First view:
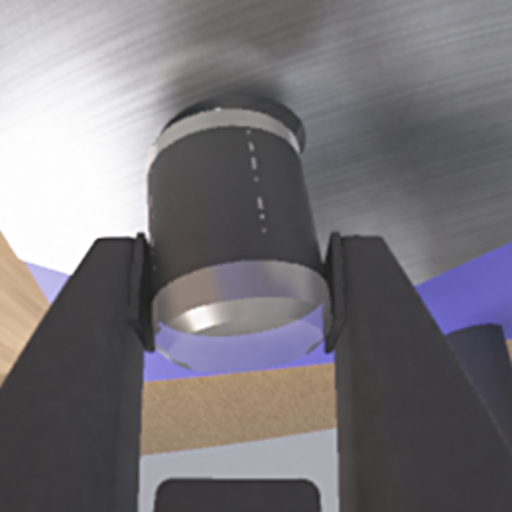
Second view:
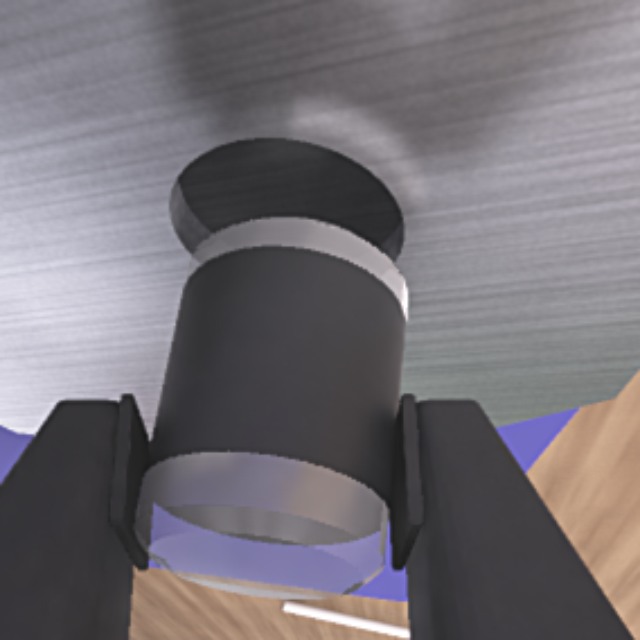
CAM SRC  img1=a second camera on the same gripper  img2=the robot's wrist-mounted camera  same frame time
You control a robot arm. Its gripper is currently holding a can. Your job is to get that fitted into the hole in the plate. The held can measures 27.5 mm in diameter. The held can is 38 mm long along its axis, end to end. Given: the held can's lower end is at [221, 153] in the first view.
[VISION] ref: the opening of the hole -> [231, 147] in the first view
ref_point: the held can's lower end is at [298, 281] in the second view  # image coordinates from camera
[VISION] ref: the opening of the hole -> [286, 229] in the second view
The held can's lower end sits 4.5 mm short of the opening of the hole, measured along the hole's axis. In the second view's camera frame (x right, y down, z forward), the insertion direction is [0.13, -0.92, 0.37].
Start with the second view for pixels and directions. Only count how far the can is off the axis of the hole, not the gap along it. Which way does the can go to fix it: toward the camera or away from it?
Toward the camera, 3.8 mm.

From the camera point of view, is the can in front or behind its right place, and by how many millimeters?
Behind, 3.8 mm

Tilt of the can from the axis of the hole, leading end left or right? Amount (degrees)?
0 deg

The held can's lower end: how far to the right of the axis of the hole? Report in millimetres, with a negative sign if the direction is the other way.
2.5

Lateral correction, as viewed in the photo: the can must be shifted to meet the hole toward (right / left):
Left
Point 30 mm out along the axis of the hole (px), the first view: [250, 287]
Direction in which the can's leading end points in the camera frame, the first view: [-0.13, -0.90, 0.42]
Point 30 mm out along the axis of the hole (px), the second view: [250, 450]
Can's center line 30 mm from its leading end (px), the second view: [265, 503]
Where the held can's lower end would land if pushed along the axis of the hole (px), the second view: [303, 252]
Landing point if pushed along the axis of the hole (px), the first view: [219, 135]

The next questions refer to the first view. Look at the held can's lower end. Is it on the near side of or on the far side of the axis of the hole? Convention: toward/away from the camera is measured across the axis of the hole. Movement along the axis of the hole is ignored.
Near side

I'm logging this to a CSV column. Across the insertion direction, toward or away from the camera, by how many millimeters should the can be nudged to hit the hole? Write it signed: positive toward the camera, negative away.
-4.1
